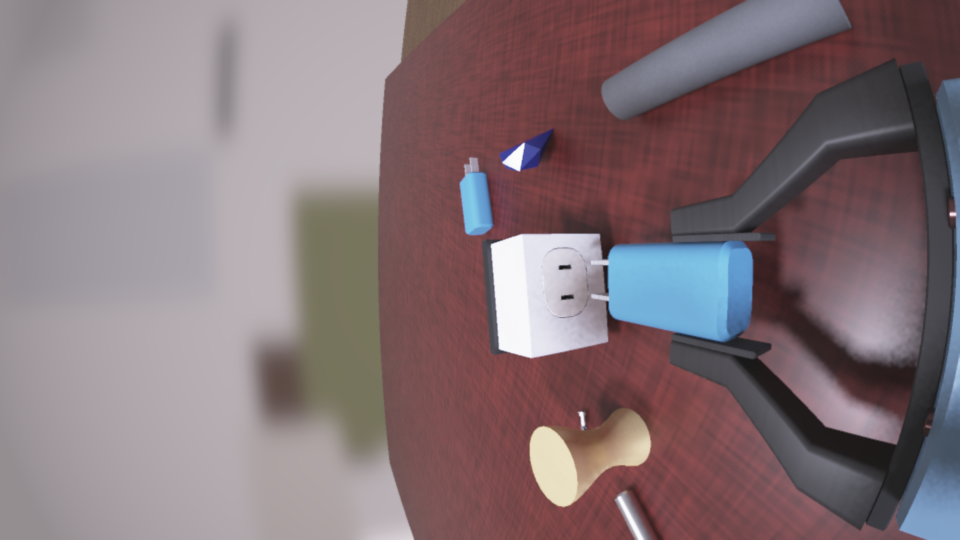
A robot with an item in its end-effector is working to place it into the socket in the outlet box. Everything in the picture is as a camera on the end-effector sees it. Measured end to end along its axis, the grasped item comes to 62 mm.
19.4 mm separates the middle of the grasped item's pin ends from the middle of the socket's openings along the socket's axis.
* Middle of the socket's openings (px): [566, 282]
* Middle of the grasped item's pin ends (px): [597, 278]
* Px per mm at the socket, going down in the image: 2.4
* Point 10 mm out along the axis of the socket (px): [580, 281]
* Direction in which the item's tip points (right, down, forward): [-0.35, -0.04, 0.94]
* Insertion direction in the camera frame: [-0.38, 0.07, 0.92]
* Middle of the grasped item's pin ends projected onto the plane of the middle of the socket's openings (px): [567, 281]

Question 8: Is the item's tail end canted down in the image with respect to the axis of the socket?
Yes

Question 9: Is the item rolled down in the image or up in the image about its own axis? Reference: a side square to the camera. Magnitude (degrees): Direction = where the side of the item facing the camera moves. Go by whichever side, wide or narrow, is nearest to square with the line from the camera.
Down, 8°

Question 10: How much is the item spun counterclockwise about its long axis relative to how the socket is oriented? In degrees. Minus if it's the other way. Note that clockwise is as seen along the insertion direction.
0

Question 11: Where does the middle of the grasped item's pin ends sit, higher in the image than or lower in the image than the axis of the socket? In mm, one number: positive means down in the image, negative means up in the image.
-0.4

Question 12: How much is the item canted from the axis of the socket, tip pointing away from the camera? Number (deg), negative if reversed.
2

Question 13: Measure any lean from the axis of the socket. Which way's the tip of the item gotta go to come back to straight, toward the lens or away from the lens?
Toward
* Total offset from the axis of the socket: 0.9 mm
